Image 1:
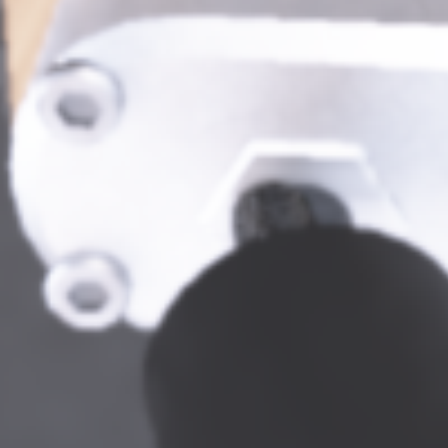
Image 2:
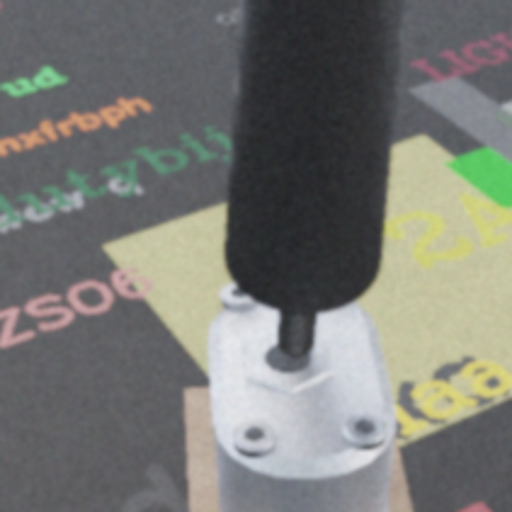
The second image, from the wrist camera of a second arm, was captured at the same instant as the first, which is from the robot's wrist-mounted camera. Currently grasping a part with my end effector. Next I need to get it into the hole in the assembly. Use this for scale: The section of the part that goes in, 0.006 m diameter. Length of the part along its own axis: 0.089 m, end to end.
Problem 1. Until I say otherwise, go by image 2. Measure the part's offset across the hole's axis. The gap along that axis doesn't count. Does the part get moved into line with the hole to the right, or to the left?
left

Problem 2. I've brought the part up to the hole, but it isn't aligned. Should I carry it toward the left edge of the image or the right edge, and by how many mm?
The left edge, 1.2 mm

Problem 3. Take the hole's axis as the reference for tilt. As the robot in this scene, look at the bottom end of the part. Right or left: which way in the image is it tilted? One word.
left

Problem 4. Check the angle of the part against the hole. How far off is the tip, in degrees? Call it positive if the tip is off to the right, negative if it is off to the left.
-3°

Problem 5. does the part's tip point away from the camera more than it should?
yes

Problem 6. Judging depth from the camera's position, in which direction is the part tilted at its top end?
Toward the camera's position

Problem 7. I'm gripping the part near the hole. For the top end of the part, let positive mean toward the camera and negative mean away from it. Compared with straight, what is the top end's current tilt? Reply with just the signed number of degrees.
12

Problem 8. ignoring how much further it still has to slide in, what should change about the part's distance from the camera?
make it closer
